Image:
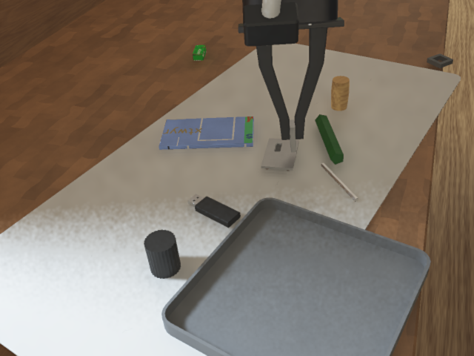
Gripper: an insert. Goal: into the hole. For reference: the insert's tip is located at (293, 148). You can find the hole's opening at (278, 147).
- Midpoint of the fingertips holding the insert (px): (292, 138)
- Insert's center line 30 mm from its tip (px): (292, 123)
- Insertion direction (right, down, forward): [0.07, 0.79, 0.61]
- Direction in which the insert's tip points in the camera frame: [0.10, 0.79, 0.61]
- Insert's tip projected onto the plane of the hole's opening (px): (293, 155)
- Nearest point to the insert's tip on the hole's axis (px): (277, 140)
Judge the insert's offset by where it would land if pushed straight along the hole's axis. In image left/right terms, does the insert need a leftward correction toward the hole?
Yes
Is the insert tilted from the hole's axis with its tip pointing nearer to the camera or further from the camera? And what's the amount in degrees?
0°
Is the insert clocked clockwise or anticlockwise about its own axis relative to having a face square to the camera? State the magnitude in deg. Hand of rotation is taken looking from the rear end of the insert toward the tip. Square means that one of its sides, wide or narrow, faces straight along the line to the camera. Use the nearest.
Unclear from this view: somewhere between 19° clockwise and 12° anticlockwise. A closer look or another angle would help.
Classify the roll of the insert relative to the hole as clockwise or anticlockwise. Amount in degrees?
Hard to tell from this view: somewhere between 2° anticlockwise and 32° anticlockwise. A closer look or another angle would help.
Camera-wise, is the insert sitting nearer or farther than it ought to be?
nearer
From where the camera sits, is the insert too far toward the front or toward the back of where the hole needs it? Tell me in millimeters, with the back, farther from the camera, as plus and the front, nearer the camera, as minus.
-15.3 mm
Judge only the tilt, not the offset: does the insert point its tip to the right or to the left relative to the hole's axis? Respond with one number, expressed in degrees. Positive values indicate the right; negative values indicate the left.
+2
